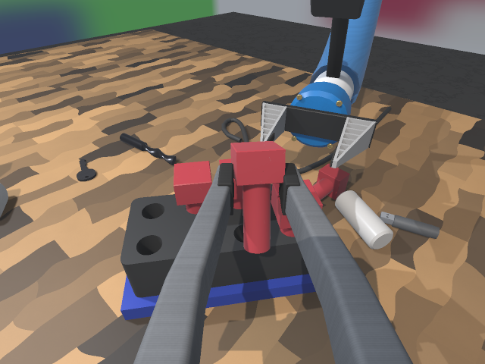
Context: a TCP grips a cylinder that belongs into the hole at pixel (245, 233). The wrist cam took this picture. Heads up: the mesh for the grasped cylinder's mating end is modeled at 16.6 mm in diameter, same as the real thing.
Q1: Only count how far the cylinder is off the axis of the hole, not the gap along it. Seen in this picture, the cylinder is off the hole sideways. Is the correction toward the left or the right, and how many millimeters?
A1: Toward the left, 8 mm
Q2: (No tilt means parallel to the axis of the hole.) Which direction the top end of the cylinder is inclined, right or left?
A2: It is inclined to the left.
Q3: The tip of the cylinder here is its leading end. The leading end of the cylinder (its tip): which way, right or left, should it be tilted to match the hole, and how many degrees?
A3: Left, 2°
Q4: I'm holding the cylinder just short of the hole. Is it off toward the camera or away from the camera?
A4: It's off toward the camera.
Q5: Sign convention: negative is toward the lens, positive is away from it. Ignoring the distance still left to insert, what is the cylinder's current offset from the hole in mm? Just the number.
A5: -22
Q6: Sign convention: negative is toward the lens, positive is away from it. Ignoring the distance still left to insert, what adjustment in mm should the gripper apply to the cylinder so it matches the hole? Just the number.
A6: 22
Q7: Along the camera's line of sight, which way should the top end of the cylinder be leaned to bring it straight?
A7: Toward the camera
